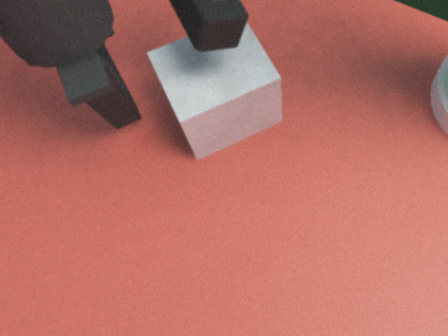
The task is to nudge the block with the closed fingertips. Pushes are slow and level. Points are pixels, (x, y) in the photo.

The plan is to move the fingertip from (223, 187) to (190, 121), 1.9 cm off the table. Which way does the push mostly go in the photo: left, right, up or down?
up

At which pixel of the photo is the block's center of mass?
(219, 89)

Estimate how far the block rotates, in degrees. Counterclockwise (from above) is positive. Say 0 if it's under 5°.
-32
